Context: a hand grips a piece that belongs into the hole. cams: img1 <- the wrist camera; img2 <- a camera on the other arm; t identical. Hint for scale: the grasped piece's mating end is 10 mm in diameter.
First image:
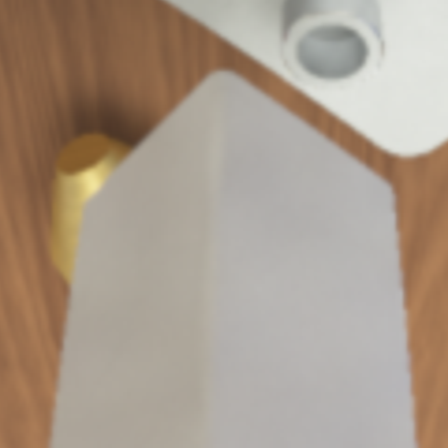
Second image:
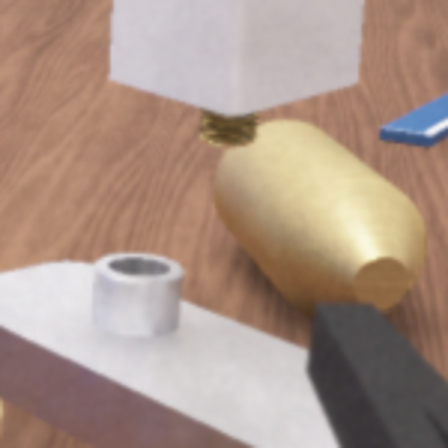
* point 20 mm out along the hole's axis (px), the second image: [146, 157]
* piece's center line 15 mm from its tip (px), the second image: [233, 52]
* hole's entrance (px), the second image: [138, 266]
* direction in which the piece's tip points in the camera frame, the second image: [0.05, 0.91, 0.40]

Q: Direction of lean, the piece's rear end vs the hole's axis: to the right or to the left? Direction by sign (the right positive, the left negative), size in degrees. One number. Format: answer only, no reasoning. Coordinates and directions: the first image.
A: 1
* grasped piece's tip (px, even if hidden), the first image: [237, 150]

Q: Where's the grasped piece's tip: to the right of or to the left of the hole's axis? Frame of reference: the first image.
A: left

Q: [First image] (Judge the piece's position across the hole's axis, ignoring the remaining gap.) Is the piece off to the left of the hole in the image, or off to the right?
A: It's off to the left.
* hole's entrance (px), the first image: [332, 52]
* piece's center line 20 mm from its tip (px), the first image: [234, 249]

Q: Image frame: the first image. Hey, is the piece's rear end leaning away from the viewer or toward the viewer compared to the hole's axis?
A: toward

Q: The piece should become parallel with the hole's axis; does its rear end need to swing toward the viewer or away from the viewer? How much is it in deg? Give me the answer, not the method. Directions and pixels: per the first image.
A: 5° away
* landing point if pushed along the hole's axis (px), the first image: [244, 44]
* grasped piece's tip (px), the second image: [227, 138]
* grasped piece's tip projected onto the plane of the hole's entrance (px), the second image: [215, 275]
